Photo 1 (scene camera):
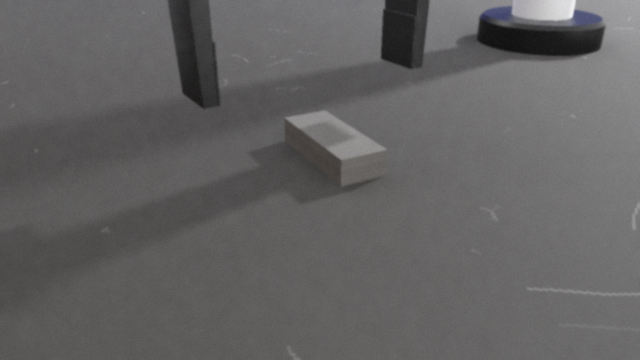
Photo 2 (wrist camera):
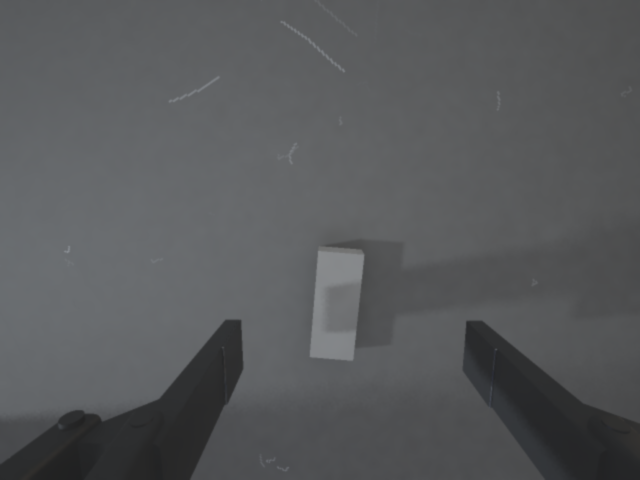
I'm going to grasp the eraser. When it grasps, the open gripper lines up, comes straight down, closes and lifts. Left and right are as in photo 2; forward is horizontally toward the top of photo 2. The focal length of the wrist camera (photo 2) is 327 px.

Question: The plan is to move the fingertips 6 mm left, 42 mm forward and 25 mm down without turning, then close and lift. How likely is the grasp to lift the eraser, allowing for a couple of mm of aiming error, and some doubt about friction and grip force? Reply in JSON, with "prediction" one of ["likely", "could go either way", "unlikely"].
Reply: {"prediction": "could go either way"}
